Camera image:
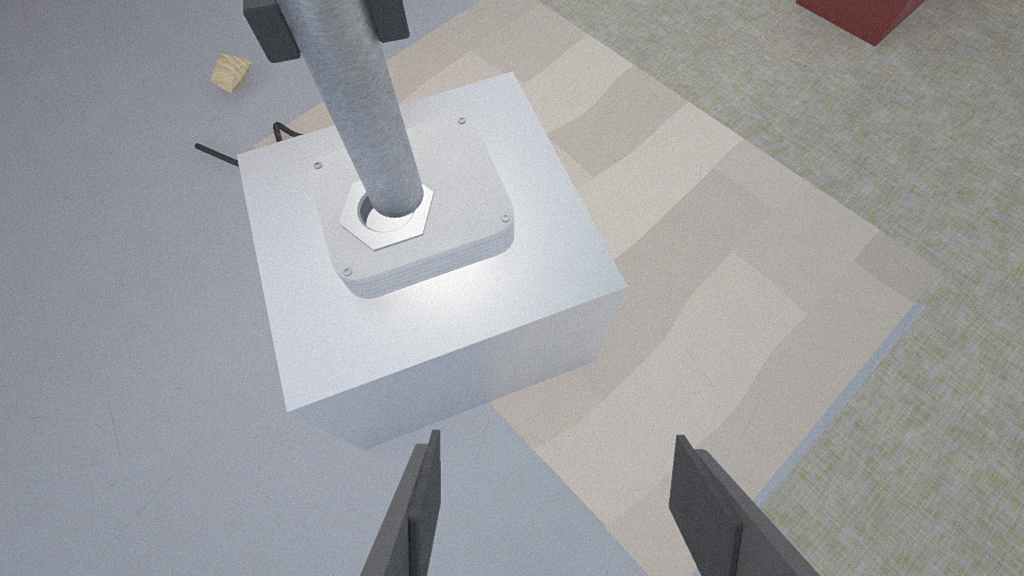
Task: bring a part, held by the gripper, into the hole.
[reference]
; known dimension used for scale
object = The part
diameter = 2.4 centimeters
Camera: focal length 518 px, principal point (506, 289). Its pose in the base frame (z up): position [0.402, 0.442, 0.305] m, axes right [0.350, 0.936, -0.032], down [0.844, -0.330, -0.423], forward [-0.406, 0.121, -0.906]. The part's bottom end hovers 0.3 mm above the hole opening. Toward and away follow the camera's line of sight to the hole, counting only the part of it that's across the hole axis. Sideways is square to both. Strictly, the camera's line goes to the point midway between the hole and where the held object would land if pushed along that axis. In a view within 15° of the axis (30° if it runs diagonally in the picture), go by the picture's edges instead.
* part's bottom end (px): (397, 195)
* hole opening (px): (386, 207)
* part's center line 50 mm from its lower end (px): (366, 114)
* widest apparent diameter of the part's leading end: 54 px
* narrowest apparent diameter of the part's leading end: 43 px
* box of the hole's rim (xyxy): [359, 184, 413, 230]
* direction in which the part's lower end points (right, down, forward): [0.03, 0.42, 0.91]
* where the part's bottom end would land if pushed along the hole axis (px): (397, 196)
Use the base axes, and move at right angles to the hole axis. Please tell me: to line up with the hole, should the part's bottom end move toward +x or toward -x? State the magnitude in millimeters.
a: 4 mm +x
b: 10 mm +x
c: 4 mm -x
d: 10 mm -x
a
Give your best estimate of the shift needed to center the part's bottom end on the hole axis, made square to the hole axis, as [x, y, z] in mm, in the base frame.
[3.9, -6.3, 0.0]
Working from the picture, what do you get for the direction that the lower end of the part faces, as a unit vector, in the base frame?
[0.00, 0.00, -1.00]
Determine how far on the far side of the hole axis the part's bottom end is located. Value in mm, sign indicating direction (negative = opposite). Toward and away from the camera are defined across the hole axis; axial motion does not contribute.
4
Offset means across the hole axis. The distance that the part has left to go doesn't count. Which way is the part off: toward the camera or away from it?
Away from the camera, 4 mm.
